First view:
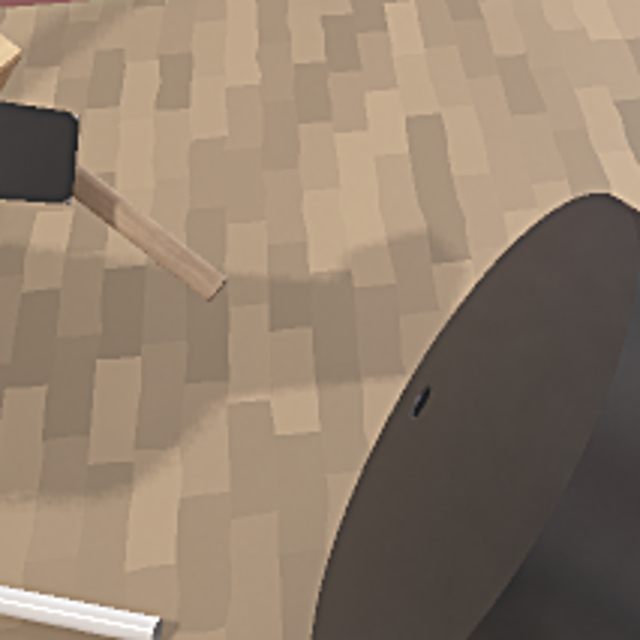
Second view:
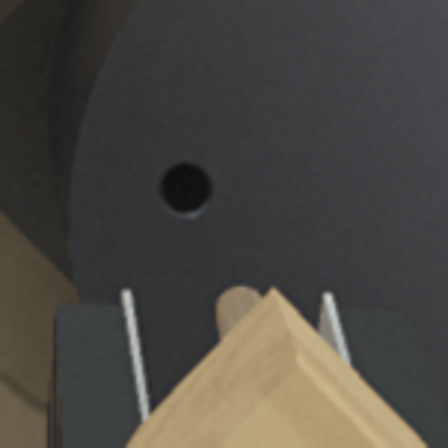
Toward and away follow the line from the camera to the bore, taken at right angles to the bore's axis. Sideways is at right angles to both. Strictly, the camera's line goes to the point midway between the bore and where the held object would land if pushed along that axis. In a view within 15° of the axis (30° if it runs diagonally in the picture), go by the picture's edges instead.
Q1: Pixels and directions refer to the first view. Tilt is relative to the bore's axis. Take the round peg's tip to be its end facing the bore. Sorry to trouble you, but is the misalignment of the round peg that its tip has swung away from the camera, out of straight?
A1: No
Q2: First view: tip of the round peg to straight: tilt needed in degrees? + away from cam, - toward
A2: +6°
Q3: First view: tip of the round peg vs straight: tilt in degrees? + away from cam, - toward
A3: -6°
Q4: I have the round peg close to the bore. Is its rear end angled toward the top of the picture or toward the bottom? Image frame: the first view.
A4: Top
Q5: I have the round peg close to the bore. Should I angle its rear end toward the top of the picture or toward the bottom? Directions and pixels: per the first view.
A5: Bottom
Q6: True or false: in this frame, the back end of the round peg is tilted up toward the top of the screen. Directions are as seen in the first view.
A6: True
